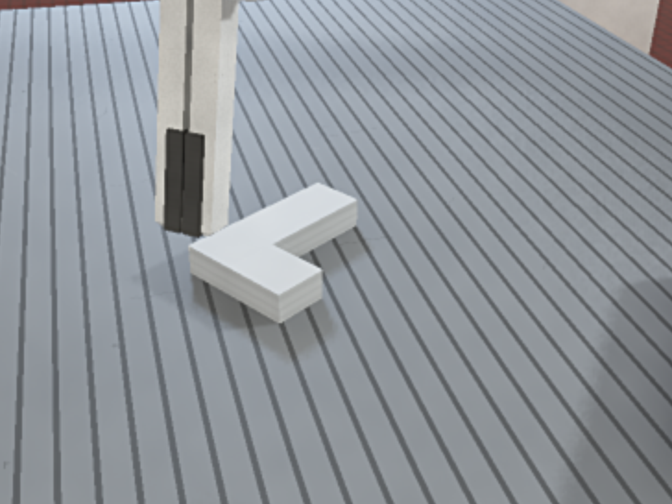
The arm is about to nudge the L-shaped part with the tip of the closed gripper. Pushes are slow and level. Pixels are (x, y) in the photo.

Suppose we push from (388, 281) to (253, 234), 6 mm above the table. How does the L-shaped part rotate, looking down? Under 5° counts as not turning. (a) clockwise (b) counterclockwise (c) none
b
